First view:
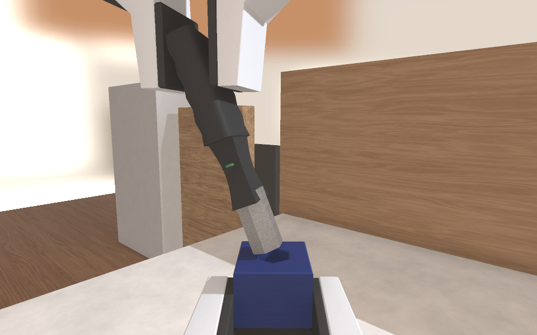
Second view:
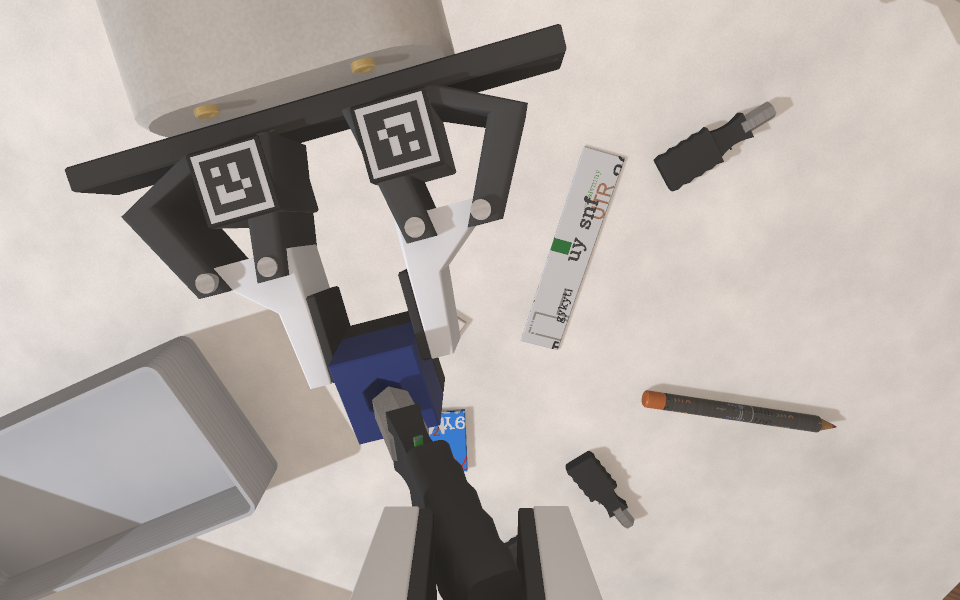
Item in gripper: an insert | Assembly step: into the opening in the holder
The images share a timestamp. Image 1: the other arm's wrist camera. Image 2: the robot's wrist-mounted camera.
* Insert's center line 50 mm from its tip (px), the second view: (466, 561)
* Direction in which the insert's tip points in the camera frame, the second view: [-0.37, -0.33, 0.87]
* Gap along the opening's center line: 2 mm
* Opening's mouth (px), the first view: (273, 254)
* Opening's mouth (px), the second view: (384, 397)
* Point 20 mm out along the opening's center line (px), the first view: (273, 185)
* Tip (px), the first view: (268, 248)
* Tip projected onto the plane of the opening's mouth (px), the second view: (391, 399)
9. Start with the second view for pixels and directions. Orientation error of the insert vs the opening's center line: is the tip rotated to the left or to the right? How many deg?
Left, 20°
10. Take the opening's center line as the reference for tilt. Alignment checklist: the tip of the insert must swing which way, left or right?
right
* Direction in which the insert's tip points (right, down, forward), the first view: [0.34, 0.94, 0.03]
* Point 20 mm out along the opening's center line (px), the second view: (369, 448)
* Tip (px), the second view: (390, 403)
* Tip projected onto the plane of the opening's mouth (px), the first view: (268, 253)
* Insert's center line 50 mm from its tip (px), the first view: (207, 82)
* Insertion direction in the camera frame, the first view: [0.00, 0.99, 0.15]
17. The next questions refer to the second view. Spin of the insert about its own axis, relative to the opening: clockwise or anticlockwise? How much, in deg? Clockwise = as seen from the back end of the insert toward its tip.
Clockwise, 11°
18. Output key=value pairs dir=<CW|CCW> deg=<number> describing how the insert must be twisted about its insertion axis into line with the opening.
dir=CCW deg=11
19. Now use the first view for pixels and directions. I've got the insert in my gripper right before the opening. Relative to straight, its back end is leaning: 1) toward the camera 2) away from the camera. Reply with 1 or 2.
2
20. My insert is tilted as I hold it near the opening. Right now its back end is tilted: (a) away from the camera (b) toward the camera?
a
